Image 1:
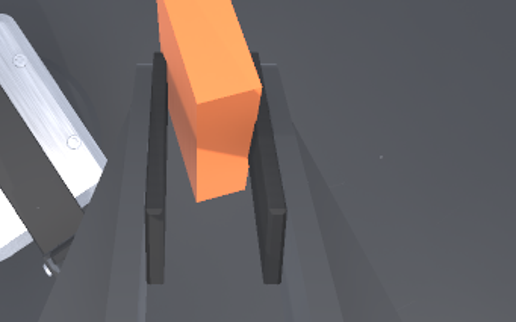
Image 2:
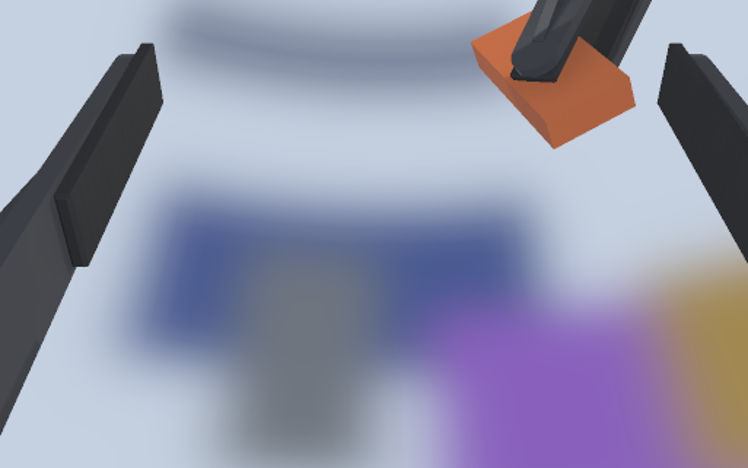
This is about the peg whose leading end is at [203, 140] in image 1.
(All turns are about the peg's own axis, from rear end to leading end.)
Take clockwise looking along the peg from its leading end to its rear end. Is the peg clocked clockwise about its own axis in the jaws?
yes
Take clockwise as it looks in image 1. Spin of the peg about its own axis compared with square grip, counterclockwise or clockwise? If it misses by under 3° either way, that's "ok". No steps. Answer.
counterclockwise
